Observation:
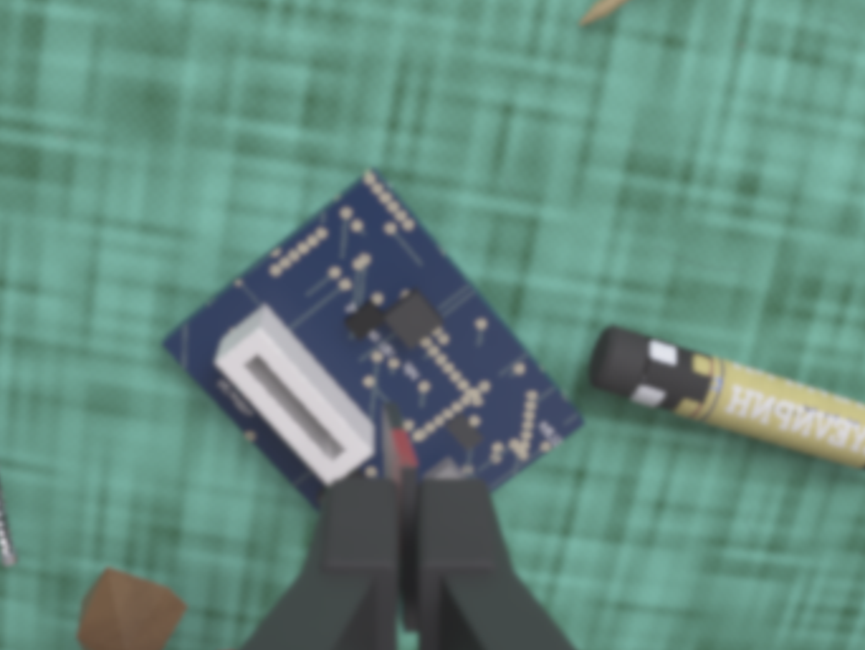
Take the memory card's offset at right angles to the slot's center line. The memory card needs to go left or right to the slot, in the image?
Left

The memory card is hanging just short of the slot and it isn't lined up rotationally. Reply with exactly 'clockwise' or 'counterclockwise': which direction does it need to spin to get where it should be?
counterclockwise

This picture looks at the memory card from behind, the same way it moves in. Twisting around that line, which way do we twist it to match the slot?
Counterclockwise.

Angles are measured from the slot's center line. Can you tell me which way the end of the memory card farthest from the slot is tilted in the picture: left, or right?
Right

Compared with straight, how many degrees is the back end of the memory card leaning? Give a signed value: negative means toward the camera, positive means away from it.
-7.5°

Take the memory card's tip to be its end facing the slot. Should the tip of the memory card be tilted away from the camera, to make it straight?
No

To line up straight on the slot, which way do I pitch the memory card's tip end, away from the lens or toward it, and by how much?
Toward the lens, 7.5°

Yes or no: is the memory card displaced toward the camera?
Yes

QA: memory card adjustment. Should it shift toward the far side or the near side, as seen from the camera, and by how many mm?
Far side, 8.6 mm
